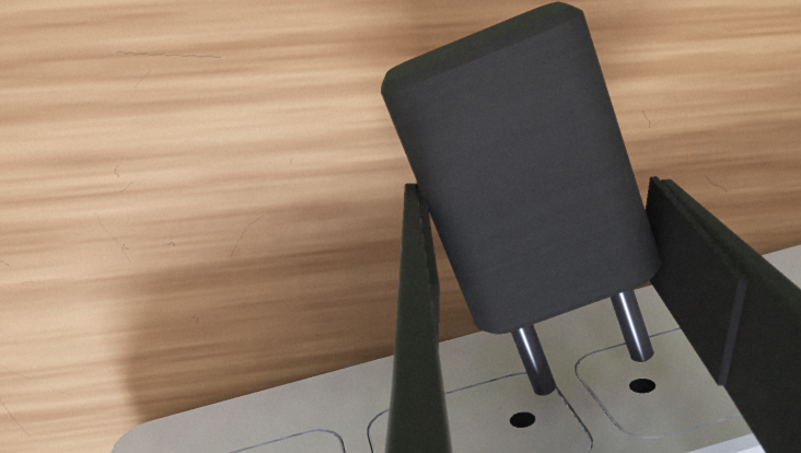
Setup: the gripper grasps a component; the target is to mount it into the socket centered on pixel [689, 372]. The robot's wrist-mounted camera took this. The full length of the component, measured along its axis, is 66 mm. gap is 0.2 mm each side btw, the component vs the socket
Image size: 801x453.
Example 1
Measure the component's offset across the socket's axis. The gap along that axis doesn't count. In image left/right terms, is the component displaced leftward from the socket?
Yes

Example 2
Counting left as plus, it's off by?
17.1 mm

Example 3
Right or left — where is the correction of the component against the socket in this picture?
Right

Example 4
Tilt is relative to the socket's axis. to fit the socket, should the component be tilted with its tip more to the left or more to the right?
left

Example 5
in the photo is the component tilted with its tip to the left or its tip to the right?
right

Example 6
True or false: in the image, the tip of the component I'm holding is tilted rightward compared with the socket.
True

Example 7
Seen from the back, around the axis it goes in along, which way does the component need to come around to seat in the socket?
Counterclockwise

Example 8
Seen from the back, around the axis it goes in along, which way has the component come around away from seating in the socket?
Clockwise

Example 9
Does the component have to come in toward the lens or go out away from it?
out

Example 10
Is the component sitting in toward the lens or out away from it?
in
